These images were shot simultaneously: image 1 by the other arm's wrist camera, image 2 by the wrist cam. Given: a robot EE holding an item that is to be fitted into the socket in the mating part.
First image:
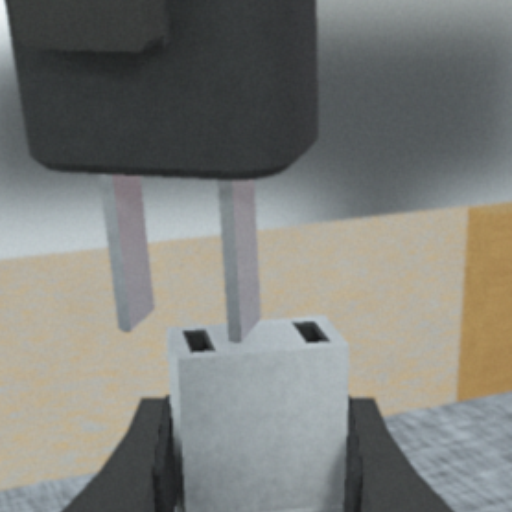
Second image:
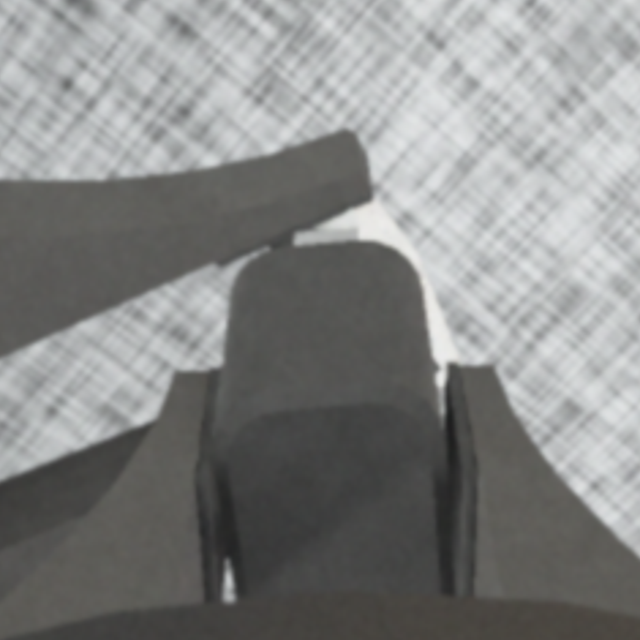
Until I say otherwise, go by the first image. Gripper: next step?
Tilt the item's back end 5° further from the camera, pivoting on its tip. Roll it 30° anticlockwise, as seen from its back end. Shift the item 7 mm to the right and 1 mm further from the camera. Then slide it straight in.
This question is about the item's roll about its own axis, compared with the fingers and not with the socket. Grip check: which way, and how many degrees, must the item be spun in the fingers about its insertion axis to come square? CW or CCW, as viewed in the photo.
CW 4°
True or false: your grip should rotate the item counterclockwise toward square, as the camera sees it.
False
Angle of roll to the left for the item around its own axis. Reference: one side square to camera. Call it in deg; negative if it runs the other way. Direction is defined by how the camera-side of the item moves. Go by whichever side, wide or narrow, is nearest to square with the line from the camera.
24
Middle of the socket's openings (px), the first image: [255, 336]
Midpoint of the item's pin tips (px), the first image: [190, 327]
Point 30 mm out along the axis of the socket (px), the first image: [249, 44]
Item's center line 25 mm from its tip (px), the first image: [169, 87]
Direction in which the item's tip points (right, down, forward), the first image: [0.05, 0.85, 0.53]
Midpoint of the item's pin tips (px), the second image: [333, 294]
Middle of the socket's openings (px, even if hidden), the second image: [373, 337]
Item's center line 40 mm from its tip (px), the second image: [338, 506]
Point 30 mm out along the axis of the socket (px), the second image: [416, 484]
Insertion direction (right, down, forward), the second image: [-0.11, -0.52, 0.85]
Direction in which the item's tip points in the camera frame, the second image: [-0.02, -0.53, 0.85]
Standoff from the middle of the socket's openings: 2 mm
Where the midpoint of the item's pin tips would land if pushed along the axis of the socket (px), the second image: [332, 287]
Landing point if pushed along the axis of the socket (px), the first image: [191, 341]
